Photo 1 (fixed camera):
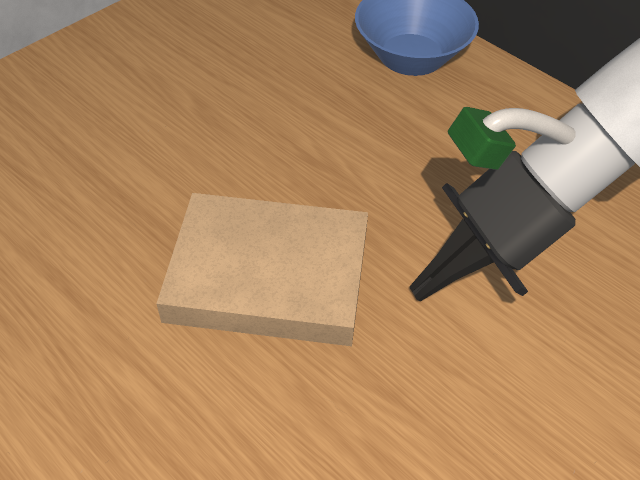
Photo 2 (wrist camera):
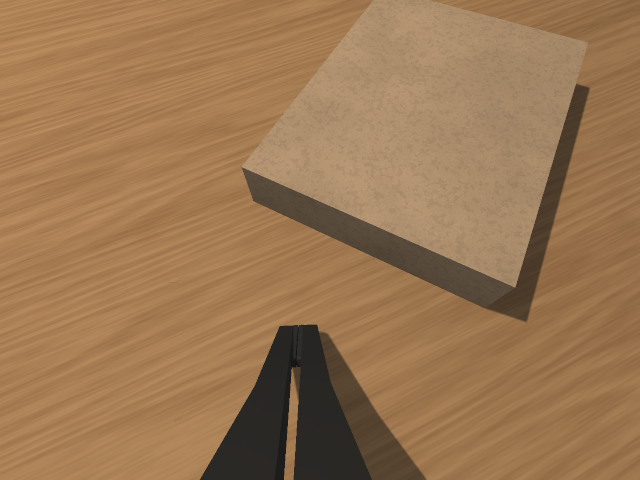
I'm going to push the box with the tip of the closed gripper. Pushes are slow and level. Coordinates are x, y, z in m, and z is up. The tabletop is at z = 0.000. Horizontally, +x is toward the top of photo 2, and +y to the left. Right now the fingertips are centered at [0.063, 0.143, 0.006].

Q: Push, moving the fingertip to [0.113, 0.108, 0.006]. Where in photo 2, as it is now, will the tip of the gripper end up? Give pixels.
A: [377, 218]

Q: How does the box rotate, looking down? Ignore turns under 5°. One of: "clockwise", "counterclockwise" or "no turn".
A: no turn

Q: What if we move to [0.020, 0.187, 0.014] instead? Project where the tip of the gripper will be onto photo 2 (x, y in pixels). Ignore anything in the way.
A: [159, 457]

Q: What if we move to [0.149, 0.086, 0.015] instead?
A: [420, 144]

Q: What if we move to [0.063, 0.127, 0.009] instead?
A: [341, 326]
